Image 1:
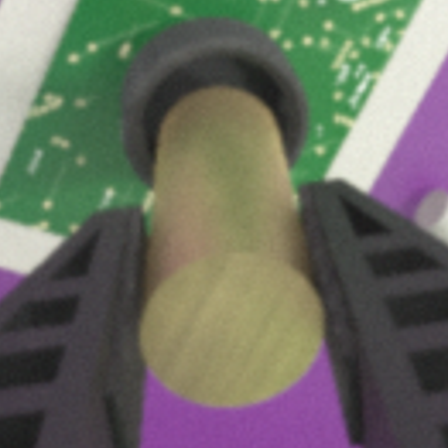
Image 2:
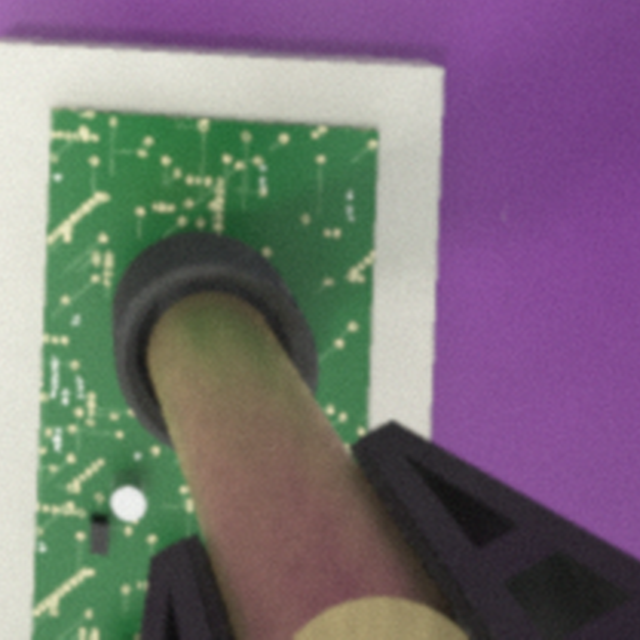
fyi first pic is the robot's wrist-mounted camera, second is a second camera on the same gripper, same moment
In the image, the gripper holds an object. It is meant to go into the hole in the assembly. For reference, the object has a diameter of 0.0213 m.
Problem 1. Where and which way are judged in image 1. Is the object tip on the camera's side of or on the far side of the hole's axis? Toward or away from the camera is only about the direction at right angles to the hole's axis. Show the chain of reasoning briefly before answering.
Image 1: tip at [219, 142], hole at [218, 128]
Image 2: tip at [211, 355], hole at [215, 363]
Let g be the gap along the axis, d the offset away from image 1's camera, and s the offset to the right in image 1
s ≈ -0.6 mm
In image 1 it looks 2.6 mm out along the axis: 0.45 g + 0.89 d = 2.6
In image 2 it looks -1.3 mm out along the axis: 0.54 g - 0.79 d + 0.29 s = -1.3
Solving: g = 1.3 mm, d = 2.3 mm
Final answer: far side

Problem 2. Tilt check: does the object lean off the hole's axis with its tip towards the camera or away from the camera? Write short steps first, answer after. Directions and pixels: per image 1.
If it were straight, the object would be seen about 28° from end-on
It's seen about 24° from end-on
Its tail end leans 28 - 24 = 4° towards the camera, so its tip points away from the camera
Final answer: away

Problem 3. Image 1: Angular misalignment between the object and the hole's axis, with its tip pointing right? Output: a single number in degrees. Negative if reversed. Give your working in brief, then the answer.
Tip at [219, 142]
50 mm back along its center line: [232, 316]
If it were straight, that would be at [271, 328]
The difference has a component of 34.0 px left
At about 8.41 px/mm, that's 34.0 / 8.41 = 4.0 mm
Its tail end leans asin(4.0 / 50) = 5° that way, so its tip points right
Final answer: 5
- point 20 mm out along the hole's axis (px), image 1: [234, 183]
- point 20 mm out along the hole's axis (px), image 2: [243, 452]
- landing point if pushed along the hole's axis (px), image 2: [210, 350]
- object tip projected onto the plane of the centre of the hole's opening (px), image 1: [218, 139]

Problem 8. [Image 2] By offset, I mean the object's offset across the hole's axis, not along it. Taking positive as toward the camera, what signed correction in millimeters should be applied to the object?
-2.3 mm
